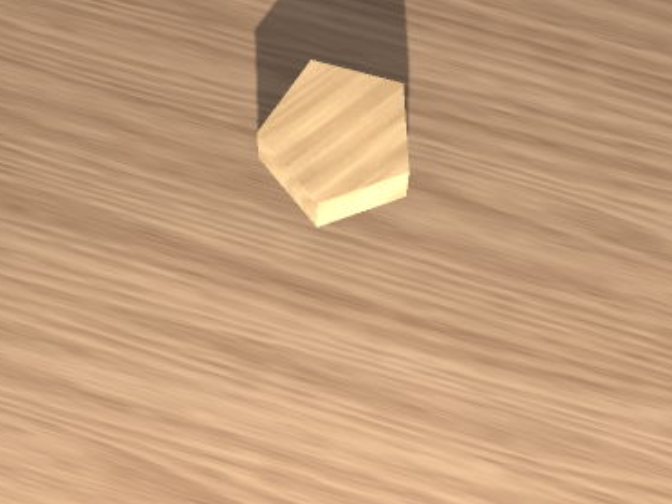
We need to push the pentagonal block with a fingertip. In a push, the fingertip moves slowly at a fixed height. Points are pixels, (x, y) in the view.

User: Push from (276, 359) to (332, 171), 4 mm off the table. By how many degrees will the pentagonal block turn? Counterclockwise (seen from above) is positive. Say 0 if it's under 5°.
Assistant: 0
